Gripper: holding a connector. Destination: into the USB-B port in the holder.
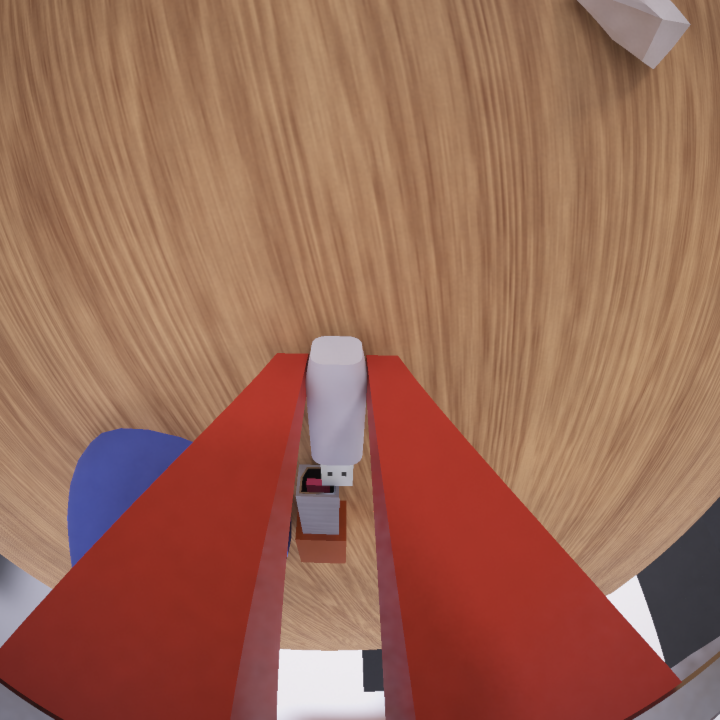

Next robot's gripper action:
Move the connector 5.3 mm left. Then guide it straight in.
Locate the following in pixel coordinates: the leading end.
(337, 475)
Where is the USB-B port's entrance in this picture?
(318, 480)
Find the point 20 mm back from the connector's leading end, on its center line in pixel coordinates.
(336, 425)
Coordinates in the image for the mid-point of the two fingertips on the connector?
(337, 364)
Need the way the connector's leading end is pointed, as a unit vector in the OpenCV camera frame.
[-0.04, 0.81, 0.59]
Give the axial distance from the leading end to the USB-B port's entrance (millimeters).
1.7
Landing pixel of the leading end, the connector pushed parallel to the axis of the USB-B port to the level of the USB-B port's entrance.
(337, 478)
